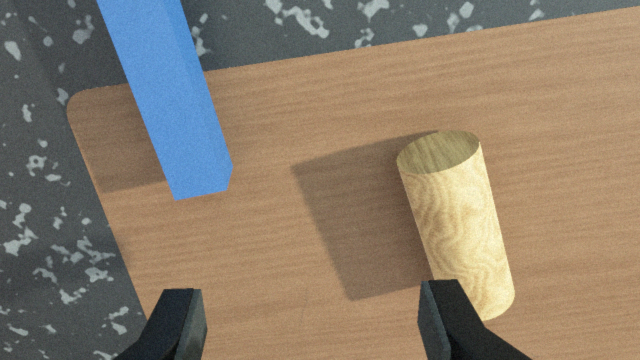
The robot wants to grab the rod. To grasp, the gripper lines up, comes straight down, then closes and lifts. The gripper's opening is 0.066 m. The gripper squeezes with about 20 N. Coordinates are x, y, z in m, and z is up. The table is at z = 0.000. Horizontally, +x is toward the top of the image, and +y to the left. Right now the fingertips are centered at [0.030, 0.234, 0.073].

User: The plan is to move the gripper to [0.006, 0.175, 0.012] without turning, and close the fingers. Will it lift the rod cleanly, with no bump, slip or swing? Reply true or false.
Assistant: true
